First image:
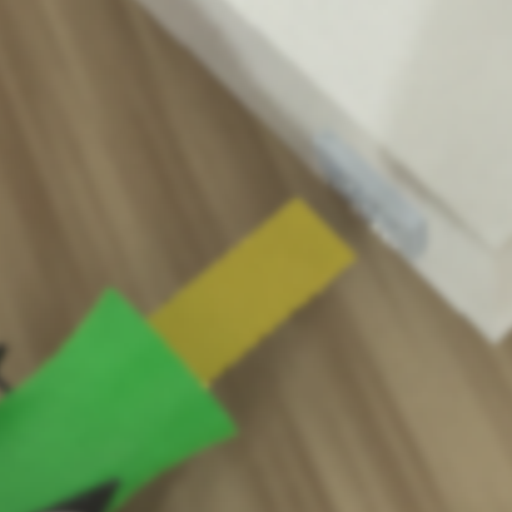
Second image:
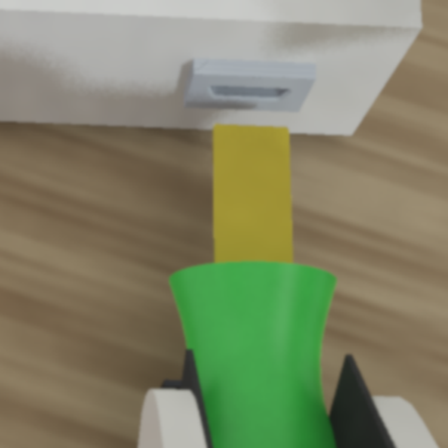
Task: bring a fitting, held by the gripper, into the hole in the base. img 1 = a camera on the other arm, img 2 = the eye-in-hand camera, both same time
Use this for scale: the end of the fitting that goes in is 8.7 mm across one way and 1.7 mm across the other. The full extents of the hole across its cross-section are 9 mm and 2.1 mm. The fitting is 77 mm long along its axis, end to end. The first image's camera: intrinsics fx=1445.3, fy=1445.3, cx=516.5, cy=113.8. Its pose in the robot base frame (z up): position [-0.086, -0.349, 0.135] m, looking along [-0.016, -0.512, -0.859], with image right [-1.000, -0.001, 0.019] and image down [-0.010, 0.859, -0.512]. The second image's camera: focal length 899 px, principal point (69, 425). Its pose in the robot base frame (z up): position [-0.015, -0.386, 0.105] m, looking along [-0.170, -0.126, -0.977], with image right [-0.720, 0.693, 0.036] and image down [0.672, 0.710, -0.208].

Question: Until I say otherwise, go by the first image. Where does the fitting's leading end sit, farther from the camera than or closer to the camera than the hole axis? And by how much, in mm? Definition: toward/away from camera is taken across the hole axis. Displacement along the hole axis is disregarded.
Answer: 0.1 mm closer
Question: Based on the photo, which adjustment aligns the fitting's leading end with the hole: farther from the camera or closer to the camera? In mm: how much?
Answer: 0.1 mm farther
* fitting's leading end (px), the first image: (327, 230)
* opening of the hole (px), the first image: (363, 200)
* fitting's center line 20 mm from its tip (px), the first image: (157, 371)
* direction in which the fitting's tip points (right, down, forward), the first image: [0.71, -0.60, 0.37]
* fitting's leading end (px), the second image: (249, 128)
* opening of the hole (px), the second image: (248, 93)
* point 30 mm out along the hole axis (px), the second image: (253, 343)
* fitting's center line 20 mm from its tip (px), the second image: (252, 295)
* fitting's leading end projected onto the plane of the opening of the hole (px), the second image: (248, 93)
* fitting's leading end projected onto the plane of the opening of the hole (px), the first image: (363, 200)
